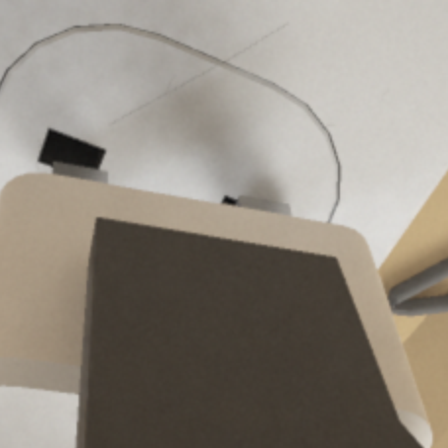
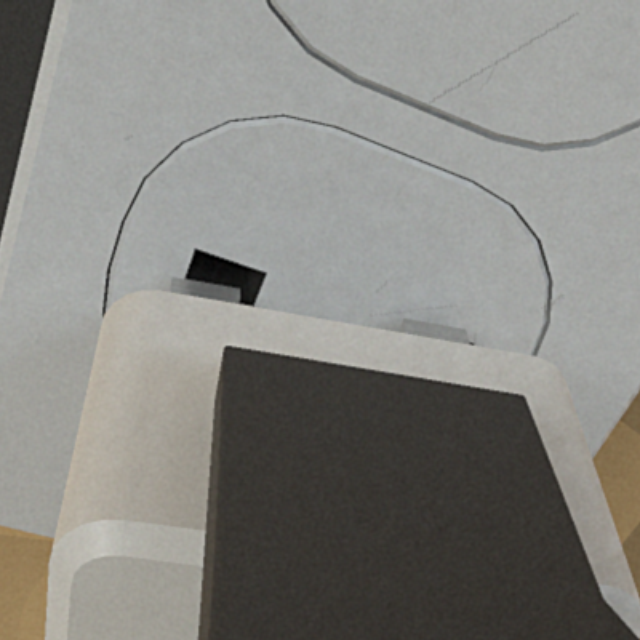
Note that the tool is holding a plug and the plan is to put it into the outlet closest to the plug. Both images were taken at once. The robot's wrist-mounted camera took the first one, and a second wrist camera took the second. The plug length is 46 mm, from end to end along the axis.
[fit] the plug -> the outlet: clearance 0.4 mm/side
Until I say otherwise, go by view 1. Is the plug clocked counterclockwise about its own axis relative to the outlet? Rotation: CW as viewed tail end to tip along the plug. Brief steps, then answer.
Across its tip, its midline runs from [51, 175] to [284, 215]
Matched to the outlet, that would run from [56, 155] to [276, 233]
So it's rolled about 10° counterclockwise
Answer: yes
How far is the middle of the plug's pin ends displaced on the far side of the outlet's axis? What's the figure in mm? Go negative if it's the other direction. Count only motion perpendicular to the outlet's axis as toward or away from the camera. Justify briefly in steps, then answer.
View 1: tip at [171, 195], outlet at [159, 189]
View 2: tip at [318, 319], outlet at [331, 318]
Let g be the gap along the axis, d the offset away from view 1's camera, and s the offset to the right in view 1
s ≈ 1.4 mm
In view 1 it looks 0.7 mm out along the axis: 0.52 g + 0.86 d - 0.01 s = 0.7
In view 2 it looks -0.2 mm out along the axis: 0.5 g - 0.85 d - 0.18 s = -0.2
Solving: g = 0.7 mm, d = 0.4 mm
Answer: +0.4
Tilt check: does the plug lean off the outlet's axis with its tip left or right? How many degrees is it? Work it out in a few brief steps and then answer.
Tip at [171, 195]
10 mm back along its center line: [173, 242]
If it were straight, that would be at [169, 244]
The difference has a component of 4.3 px right
At about 8.99 px/mm, that's 4.3 / 8.99 = 0.5 mm
Its tail end leans asin(0.5 / 10) = 3° that way, so its tip points left
Answer: left, 3°
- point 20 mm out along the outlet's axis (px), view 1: [153, 292]
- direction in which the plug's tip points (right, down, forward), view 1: [-0.05, -0.69, 0.72]
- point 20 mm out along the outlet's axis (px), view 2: [352, 439]
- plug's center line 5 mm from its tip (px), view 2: [319, 347]
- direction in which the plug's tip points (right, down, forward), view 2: [-0.05, -0.69, 0.72]
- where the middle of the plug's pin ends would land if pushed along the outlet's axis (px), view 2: [317, 315]
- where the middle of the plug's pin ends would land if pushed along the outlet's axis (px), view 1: [171, 192]
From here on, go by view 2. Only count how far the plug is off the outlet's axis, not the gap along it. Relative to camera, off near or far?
Near
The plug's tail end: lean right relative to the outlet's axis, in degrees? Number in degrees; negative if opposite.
-3
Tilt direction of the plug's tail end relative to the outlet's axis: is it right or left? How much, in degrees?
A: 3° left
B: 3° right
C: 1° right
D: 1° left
A
